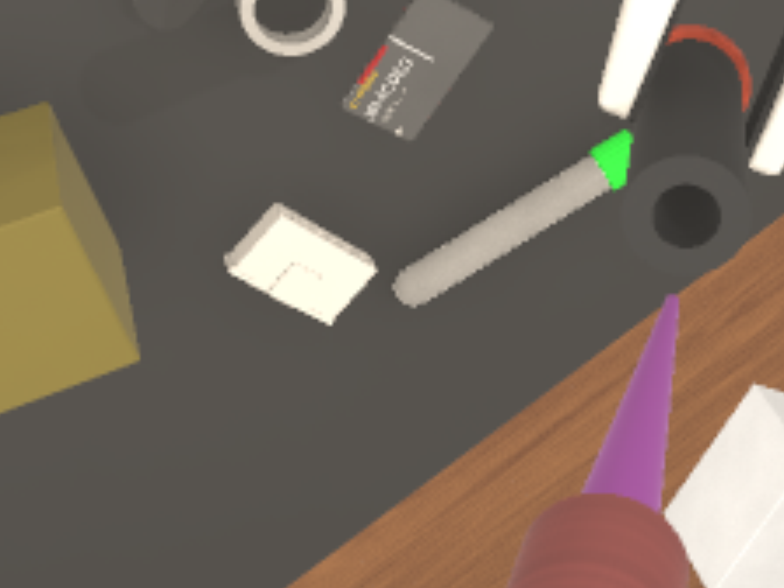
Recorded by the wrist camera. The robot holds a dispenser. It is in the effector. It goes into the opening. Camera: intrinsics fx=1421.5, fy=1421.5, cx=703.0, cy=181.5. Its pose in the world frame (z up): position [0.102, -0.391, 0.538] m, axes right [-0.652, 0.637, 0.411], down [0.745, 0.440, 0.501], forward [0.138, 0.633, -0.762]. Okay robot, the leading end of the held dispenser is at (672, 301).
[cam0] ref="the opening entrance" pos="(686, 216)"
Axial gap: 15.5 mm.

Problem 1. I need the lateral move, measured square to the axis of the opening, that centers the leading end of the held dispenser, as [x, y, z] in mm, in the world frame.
[-4.1, -1.8, -0.2]
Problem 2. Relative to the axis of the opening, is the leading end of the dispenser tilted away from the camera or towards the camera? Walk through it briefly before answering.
Leading end at (672, 301)
50 mm back along its center line: (609, 547)
If it were straight, that would be at (660, 563)
The difference has a component of 13.4 px towards the camera
At about 9.81 px/mm, that's 13.4 / 9.81 = 1.4 mm
Its back end leans asin(1.4 / 50) = 2° that way, so its leading end points away from the camera
Answer: away
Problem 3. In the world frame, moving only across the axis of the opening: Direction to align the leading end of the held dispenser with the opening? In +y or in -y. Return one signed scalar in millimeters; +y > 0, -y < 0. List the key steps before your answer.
Move right ≈ 1.3 mm, along [-0.62, 0.66, 0.42]
Move away from the camera ≈ -4.3 mm, along [0.77, 0.62, 0.17]
y: 1.3 × 0.66 + -4.3 × 0.62 = -1.8 mm
Answer: -1.8
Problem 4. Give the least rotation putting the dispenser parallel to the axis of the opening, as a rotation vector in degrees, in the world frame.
[-5, -2, 0]
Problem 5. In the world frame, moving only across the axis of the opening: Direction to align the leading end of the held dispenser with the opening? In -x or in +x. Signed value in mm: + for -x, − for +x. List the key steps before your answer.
Move right ≈ 1.3 mm, along [-0.62, 0.66, 0.42]
Move away from the camera ≈ -4.3 mm, along [0.77, 0.62, 0.17]
x: 1.3 × -0.62 + -4.3 × 0.77 = -4.1 mm
Answer: 4.1
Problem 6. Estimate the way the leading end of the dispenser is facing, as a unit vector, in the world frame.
[-0.18, 0.50, -0.85]
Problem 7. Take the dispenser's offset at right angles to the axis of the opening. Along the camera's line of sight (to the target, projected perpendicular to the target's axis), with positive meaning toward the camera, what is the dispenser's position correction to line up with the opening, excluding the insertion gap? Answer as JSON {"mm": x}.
{"mm": 4.3}
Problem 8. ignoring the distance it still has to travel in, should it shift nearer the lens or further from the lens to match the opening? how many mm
nearer the lens, 4.3 mm
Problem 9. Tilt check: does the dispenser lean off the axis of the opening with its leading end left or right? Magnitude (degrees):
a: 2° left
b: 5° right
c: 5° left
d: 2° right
b
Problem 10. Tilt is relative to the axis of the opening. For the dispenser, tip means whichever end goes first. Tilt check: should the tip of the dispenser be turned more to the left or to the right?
left
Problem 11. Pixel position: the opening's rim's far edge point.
(685, 248)
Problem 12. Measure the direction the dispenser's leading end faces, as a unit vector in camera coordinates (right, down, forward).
[0.09, -0.34, 0.94]
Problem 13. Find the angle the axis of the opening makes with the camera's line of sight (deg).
23°
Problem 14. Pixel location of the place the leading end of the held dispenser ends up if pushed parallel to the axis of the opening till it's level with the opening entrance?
(675, 246)
